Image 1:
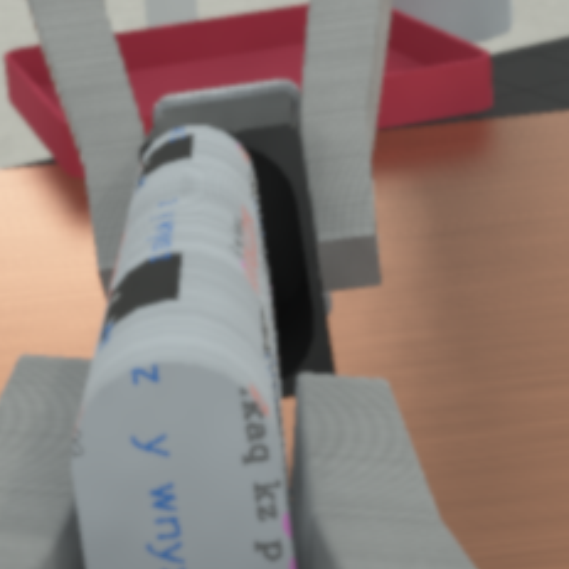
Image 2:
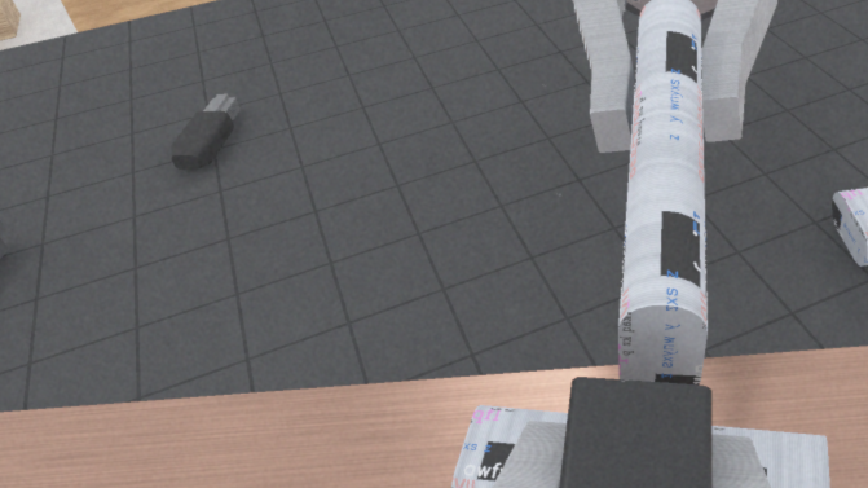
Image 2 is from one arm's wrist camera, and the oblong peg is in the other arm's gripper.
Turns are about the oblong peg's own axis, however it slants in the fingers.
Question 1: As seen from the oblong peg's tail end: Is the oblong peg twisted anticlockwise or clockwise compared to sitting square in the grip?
Anticlockwise

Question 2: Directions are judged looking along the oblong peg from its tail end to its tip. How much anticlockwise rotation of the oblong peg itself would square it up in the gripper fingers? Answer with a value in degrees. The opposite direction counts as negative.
-11

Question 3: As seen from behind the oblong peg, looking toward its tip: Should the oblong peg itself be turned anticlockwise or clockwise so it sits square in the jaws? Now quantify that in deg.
Clockwise, 11 deg

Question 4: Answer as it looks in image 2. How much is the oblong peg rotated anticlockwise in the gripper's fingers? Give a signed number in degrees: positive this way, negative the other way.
-11
